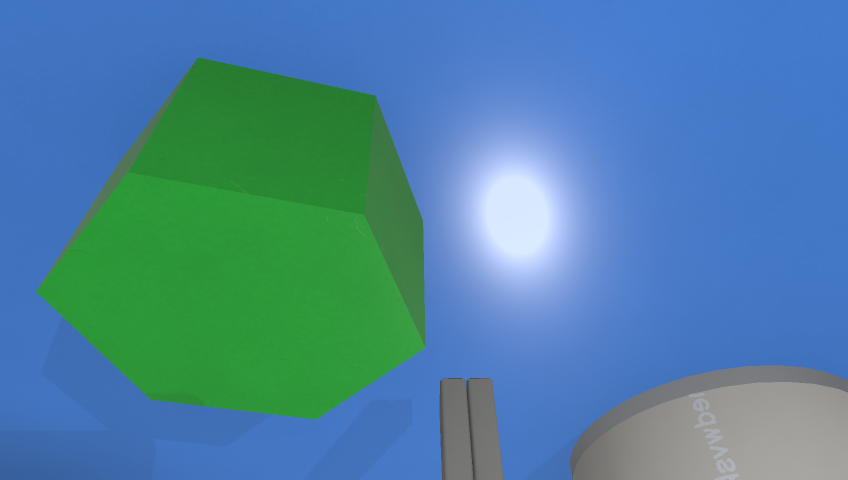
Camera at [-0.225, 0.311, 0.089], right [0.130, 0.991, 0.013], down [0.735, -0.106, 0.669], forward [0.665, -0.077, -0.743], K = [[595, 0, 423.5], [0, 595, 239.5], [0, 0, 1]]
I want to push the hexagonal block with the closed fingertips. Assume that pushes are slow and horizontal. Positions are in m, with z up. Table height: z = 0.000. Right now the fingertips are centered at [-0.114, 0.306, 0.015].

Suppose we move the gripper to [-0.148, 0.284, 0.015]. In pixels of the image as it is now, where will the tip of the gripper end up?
[325, 293]

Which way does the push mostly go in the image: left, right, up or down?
left

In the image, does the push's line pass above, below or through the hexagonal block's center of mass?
Through it

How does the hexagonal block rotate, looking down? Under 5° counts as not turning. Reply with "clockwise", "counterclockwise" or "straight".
straight

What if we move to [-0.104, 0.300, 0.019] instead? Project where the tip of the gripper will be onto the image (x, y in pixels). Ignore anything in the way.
[441, 434]

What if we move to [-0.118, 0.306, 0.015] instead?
[463, 381]
